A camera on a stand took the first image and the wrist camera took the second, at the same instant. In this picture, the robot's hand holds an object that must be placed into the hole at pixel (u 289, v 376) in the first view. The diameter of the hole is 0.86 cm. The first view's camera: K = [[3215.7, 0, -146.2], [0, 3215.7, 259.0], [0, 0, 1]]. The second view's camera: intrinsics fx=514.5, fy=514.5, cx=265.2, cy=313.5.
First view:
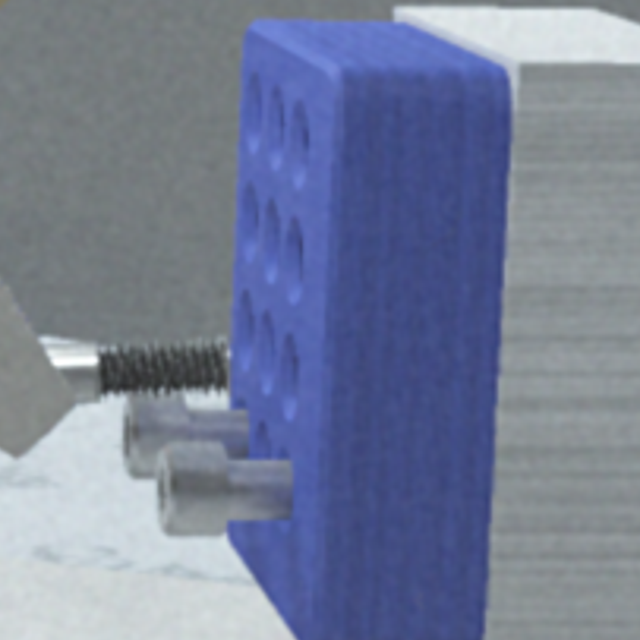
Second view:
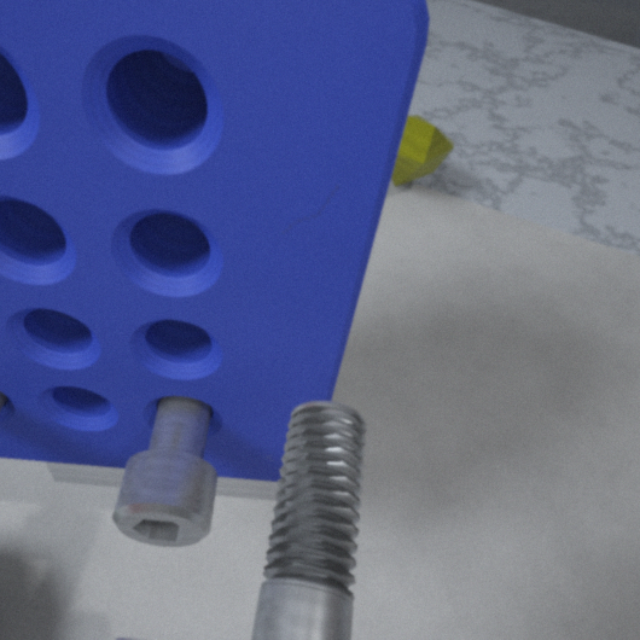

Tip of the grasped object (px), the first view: (229, 366)
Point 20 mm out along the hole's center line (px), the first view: (137, 375)
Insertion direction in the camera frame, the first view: [1.00, 0.01, 0.07]
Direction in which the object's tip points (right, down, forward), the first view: [1.00, -0.05, -0.06]
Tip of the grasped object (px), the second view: (328, 419)
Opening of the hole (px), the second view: (176, 351)
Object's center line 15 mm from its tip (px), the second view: (308, 575)
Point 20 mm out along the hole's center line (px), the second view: (139, 507)
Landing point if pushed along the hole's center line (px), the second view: (325, 336)
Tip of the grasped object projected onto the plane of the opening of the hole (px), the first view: (319, 366)
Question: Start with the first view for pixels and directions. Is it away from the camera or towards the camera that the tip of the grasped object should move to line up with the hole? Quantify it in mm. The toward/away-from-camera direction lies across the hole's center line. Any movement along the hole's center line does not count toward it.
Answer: Away, 18.7 mm
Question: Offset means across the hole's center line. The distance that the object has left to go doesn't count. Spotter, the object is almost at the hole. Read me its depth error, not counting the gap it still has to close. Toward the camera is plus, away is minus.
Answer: +18.7 mm
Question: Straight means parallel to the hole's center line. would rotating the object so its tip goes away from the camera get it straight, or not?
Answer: yes
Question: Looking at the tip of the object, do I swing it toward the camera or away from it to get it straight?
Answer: Away
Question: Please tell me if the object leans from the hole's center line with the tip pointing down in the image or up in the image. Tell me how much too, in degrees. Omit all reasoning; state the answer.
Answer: Up, 3.0 degrees
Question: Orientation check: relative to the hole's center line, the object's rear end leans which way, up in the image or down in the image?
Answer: Down
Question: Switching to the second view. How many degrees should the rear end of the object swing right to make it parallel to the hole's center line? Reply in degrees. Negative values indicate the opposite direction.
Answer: 6.8
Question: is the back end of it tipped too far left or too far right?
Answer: left
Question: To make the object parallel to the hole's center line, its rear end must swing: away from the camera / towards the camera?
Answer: Towards
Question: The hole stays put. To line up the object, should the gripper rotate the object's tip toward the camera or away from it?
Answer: Rotate the tip 4.8° away from the camera.
